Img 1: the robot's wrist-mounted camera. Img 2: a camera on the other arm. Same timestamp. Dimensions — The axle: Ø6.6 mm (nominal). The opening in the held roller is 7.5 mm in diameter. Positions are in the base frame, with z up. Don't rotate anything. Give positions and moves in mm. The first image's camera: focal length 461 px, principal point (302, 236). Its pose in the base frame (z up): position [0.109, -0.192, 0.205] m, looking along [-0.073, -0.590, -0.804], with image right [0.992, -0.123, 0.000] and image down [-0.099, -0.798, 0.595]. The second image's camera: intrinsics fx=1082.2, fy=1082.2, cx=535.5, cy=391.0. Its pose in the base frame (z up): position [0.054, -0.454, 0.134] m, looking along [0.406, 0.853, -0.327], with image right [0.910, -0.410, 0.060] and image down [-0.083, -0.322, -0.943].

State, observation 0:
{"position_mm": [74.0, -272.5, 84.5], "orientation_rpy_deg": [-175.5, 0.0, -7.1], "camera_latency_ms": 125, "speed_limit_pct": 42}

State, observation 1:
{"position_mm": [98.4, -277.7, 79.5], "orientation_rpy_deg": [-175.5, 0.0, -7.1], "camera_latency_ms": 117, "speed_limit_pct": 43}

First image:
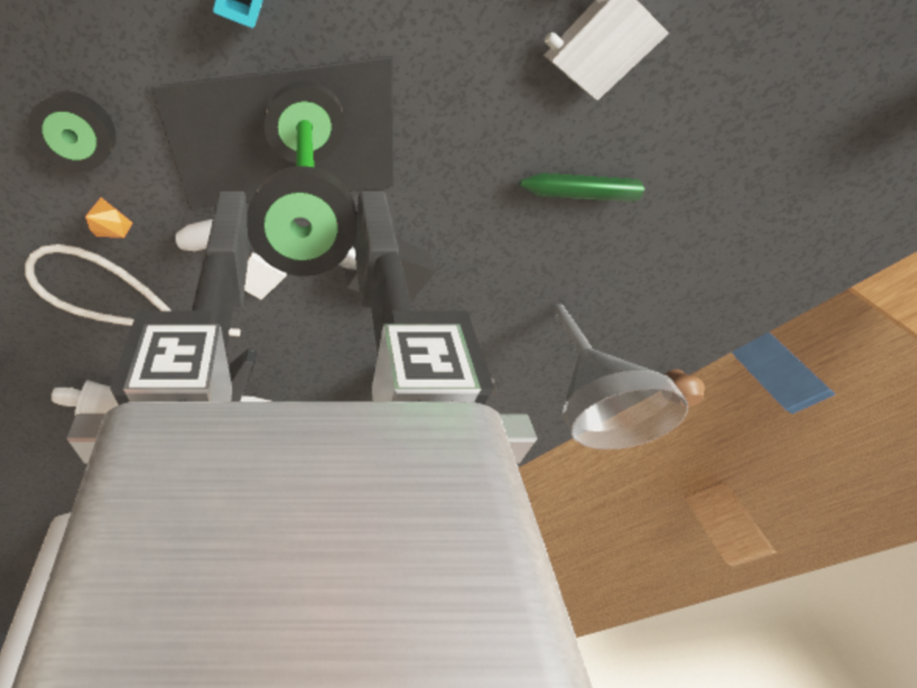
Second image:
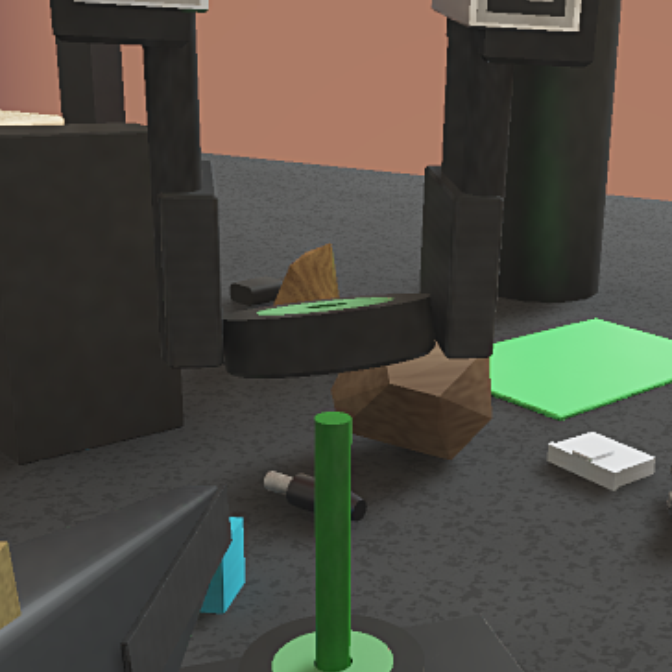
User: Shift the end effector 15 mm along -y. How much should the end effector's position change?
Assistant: [0.0, -15.0, 0.0]
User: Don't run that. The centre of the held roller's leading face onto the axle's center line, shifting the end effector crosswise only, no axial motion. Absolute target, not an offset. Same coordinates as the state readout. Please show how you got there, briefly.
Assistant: Now at [98.4, -277.7, 79.5]
Move by [1.2, 4.6, 0.0]
x: 98.4 + 1.2 = 99.6
y: -277.7 + 4.6 = -273.1
z: 79.5 + 0.0 = 79.5
=> [99.6, -273.1, 79.5]
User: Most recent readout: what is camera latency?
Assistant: 117 ms
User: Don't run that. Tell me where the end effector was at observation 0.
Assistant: [74.0, -272.5, 84.5]
